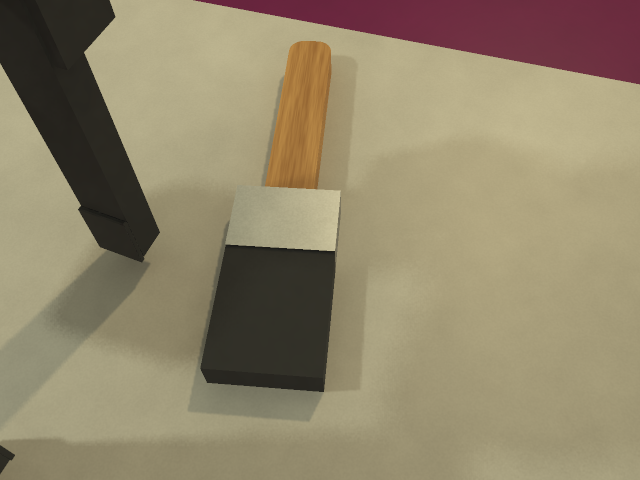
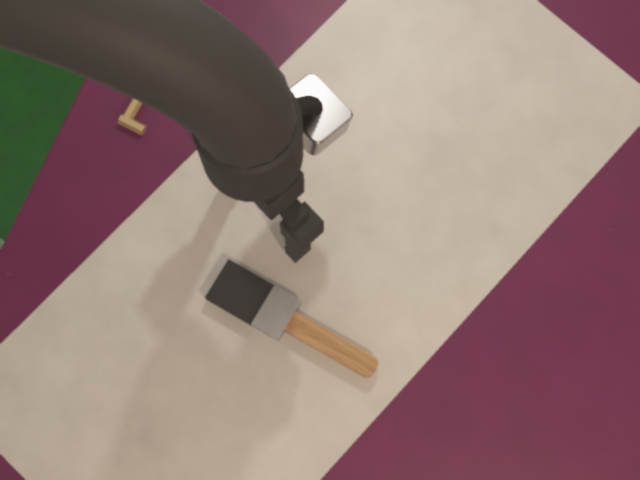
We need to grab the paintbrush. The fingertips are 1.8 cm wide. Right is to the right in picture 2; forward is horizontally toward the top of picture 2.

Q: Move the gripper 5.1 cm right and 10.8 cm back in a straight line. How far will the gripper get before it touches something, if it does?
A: About 6.3 cm
